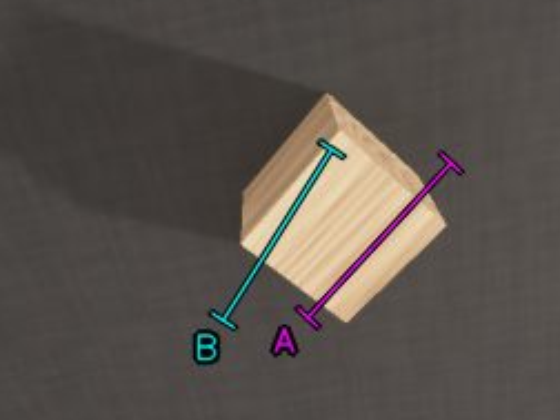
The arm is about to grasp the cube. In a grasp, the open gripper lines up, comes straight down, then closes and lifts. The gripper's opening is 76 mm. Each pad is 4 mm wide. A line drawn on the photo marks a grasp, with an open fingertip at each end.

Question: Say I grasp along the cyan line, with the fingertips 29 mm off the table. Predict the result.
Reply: A finger hits the cube on the way in.
